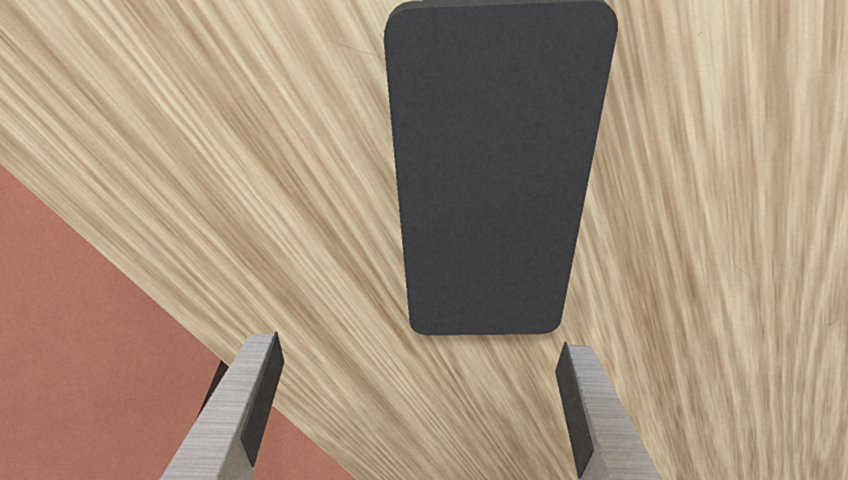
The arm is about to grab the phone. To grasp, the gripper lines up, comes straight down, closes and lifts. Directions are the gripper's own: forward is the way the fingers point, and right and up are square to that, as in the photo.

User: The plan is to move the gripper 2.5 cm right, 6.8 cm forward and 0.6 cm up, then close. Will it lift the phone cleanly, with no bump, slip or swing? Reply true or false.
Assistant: true

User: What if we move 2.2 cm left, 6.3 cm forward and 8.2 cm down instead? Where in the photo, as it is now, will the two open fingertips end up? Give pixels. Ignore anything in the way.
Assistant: [293, 349] and [455, 354]

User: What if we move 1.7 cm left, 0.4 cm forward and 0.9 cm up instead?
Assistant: [218, 312] and [500, 321]

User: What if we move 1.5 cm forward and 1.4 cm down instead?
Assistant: [299, 337] and [542, 346]

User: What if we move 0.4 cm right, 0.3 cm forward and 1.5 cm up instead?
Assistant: [289, 302] and [582, 312]
